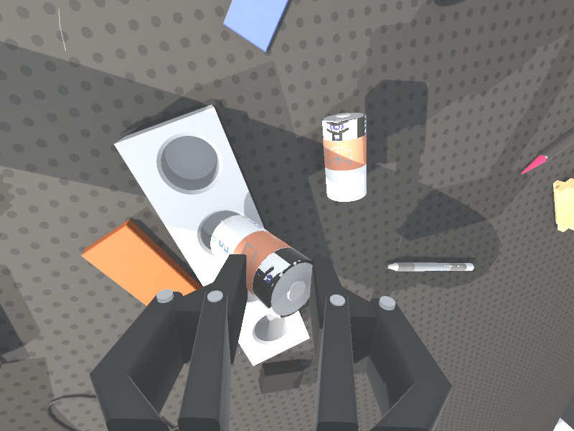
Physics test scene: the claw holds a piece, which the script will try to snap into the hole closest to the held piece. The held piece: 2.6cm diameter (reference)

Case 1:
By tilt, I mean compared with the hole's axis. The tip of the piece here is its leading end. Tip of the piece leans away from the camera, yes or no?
No
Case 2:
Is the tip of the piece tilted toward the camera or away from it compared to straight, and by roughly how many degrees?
Toward the camera, 3°
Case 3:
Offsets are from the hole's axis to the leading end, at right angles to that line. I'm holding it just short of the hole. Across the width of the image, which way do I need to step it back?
To the left.
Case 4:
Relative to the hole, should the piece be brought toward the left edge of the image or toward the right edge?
It should be brought toward the left edge.
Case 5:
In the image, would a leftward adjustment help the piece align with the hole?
Yes
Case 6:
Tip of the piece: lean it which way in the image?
Right
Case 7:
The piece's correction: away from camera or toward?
Away from the camera.
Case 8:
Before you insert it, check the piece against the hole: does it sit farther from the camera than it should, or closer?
Closer
